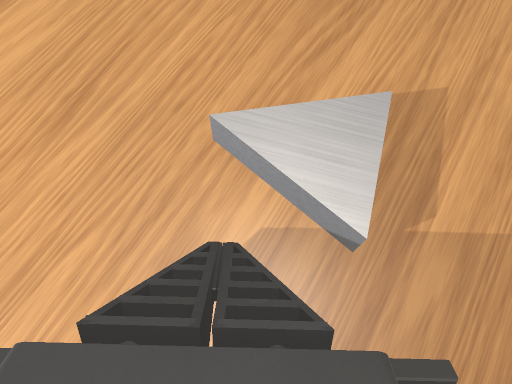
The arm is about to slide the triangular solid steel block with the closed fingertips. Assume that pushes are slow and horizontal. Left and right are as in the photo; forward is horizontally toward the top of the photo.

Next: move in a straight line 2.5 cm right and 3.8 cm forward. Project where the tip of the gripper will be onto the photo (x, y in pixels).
(288, 158)

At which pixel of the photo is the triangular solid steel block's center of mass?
(317, 155)

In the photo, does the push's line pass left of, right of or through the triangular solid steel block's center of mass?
Left of it

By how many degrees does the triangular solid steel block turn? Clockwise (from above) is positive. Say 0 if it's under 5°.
10
